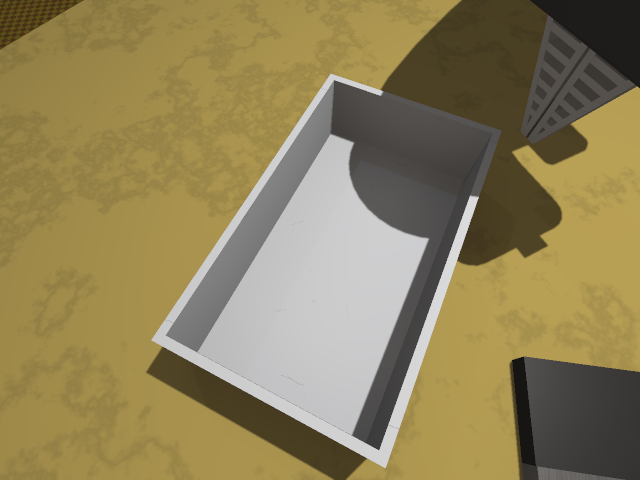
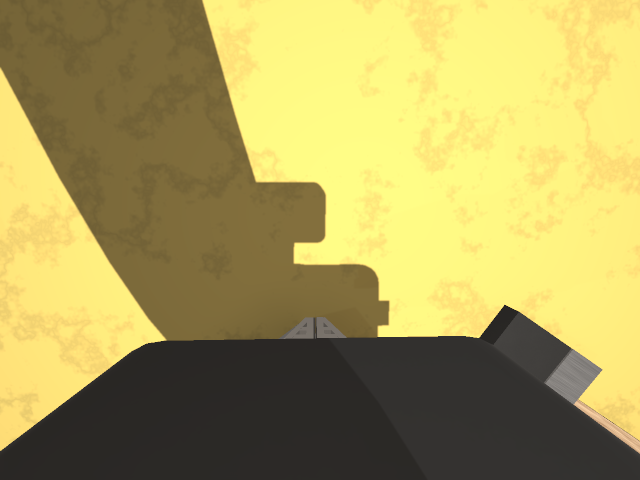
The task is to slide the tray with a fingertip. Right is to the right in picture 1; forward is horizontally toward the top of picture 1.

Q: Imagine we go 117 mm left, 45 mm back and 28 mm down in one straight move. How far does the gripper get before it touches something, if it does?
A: About 13 mm
